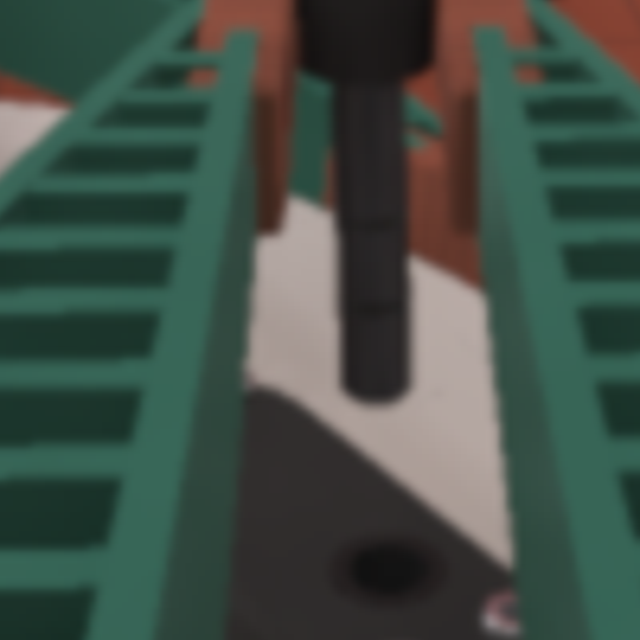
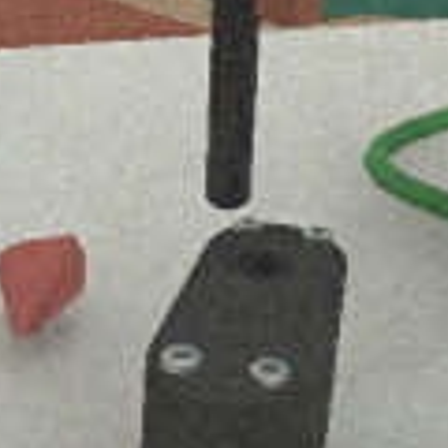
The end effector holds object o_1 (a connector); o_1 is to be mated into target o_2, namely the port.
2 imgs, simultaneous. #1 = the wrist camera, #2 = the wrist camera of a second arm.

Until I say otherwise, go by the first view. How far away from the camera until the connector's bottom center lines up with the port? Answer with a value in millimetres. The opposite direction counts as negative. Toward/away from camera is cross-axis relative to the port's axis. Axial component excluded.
-8
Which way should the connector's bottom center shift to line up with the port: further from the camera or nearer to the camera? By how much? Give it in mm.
Nearer, 8 mm
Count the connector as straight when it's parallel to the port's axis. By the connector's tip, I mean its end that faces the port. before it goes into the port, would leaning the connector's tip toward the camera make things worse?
yes
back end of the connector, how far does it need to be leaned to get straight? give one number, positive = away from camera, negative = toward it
-4°
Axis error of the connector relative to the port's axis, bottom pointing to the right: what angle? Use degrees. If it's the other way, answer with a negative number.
1
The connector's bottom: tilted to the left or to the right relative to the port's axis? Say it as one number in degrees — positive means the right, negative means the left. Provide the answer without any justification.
1
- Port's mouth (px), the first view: (387, 569)
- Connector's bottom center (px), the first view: (377, 395)
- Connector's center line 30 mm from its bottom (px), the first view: (367, 63)
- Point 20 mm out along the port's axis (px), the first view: (386, 360)
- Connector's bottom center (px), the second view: (227, 203)
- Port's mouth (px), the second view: (258, 264)
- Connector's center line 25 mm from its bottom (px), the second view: (235, 27)
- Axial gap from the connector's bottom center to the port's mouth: 12 mm
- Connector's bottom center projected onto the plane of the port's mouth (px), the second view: (221, 280)
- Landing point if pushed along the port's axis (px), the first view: (378, 512)
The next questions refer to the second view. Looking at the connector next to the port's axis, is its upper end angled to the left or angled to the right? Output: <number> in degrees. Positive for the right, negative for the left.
-2
